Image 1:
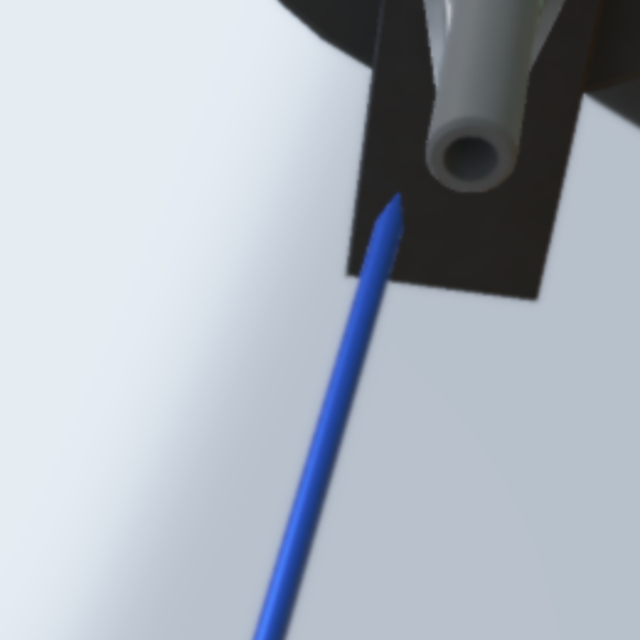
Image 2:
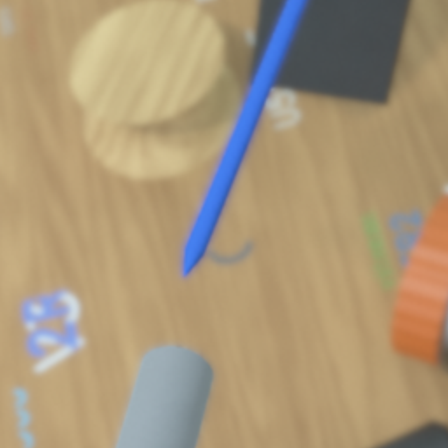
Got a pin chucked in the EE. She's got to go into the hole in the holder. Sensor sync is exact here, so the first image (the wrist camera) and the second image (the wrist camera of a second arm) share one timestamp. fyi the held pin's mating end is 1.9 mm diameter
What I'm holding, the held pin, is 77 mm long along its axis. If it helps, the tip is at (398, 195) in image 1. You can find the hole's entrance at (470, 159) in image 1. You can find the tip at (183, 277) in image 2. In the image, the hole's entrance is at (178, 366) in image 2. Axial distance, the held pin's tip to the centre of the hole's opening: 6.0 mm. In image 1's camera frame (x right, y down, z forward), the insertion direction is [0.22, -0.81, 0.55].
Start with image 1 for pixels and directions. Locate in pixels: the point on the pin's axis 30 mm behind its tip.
(294, 553)

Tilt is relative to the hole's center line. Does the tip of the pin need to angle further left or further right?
Further left

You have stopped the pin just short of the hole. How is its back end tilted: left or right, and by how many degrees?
Left, 3.8°

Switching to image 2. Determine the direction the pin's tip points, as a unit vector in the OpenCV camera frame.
[-0.35, 0.82, -0.46]

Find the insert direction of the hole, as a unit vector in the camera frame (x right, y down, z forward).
[-0.26, 0.81, -0.53]

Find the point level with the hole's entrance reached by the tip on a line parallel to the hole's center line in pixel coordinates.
(168, 331)

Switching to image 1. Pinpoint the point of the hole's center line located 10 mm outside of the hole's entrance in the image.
(454, 254)

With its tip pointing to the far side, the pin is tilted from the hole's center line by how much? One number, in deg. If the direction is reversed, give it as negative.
-5.7

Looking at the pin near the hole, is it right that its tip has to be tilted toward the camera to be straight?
No

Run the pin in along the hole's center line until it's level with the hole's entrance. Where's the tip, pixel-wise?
(409, 139)

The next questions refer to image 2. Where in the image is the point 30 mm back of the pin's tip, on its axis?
(281, 39)

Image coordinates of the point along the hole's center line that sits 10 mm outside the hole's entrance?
(202, 279)

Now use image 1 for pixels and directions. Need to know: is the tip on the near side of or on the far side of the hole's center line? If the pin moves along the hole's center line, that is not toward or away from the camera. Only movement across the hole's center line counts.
Near side

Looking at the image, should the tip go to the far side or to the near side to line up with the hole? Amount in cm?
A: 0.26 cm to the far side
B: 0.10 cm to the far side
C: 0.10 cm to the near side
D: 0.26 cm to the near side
B

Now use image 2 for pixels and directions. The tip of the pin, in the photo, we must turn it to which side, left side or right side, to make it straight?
right

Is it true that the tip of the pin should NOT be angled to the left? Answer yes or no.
yes
